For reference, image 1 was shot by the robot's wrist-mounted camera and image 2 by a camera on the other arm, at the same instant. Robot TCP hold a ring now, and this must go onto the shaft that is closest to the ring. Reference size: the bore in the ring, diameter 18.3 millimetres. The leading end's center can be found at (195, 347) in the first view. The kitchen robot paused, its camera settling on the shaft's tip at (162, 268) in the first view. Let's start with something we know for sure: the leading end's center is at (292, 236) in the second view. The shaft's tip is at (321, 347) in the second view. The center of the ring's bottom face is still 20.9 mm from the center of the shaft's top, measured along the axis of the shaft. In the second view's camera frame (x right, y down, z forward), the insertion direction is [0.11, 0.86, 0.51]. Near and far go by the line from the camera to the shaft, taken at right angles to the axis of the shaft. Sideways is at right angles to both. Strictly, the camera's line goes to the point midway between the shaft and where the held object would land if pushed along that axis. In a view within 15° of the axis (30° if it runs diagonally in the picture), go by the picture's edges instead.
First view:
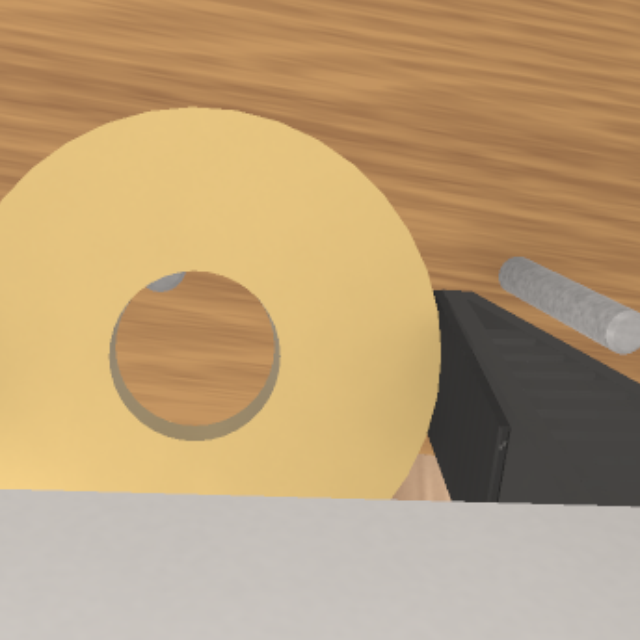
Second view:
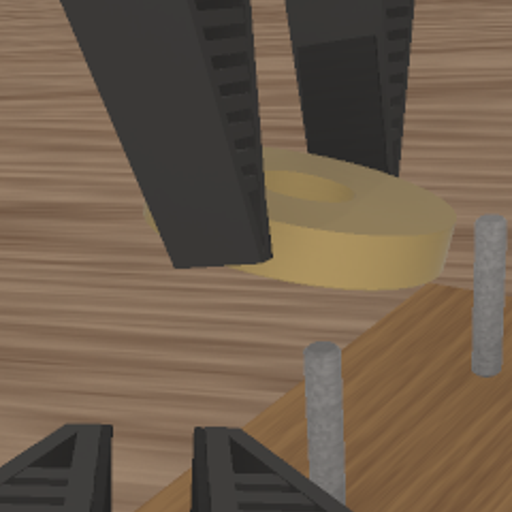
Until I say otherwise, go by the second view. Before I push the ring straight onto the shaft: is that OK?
No. Swing the ring's back end 15 deg to the left and 5 deg toward the viewer, pivoting on its leading end. Shift the ring 0.0043 m to the right. Then guide it straight on.
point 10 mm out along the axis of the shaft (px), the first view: (173, 287)
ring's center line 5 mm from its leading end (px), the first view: (194, 352)
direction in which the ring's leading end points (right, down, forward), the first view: [0.00, -0.09, 1.00]
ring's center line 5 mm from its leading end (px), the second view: (298, 208)
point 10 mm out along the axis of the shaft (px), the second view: (319, 295)
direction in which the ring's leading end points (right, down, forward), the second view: [-0.15, 0.88, 0.45]
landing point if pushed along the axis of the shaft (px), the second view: (298, 346)
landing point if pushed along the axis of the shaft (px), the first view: (167, 299)
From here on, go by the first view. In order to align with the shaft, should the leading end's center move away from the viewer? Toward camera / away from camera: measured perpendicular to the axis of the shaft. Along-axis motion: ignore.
no
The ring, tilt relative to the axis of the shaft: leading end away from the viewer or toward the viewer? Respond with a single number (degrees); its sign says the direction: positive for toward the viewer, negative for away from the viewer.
-15
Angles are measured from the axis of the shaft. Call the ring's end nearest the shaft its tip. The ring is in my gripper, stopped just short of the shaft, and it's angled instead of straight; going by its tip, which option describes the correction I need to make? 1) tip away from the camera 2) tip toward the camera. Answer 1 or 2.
2
